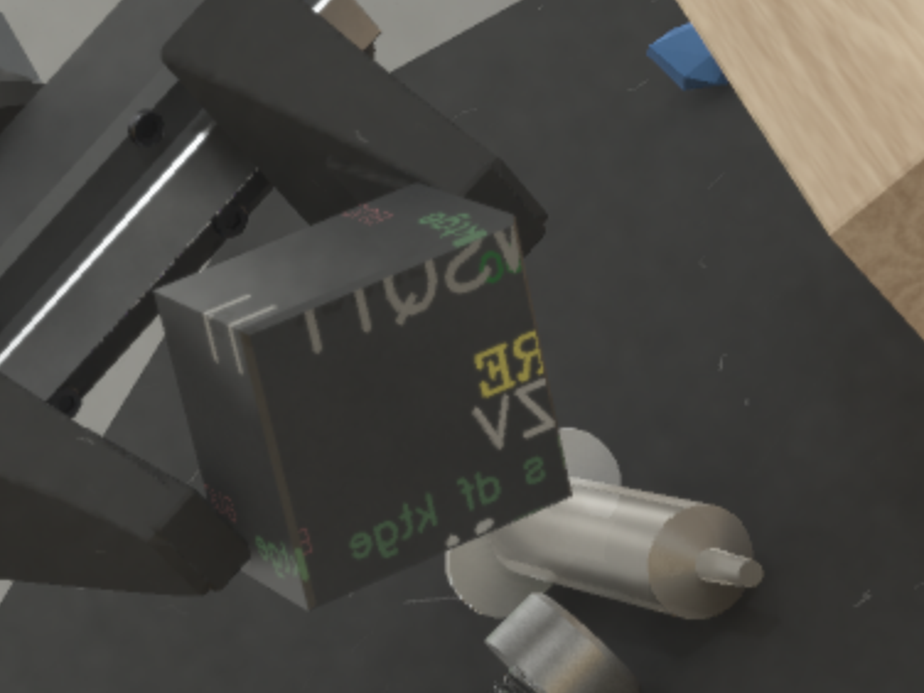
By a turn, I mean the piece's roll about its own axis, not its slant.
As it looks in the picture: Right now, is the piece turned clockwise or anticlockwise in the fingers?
clockwise
